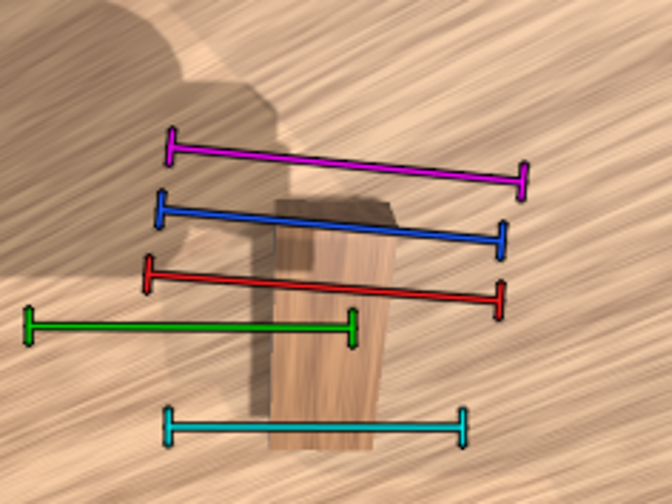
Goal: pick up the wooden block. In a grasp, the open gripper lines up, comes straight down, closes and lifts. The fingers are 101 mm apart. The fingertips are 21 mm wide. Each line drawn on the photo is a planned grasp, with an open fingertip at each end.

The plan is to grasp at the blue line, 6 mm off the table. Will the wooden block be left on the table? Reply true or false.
false
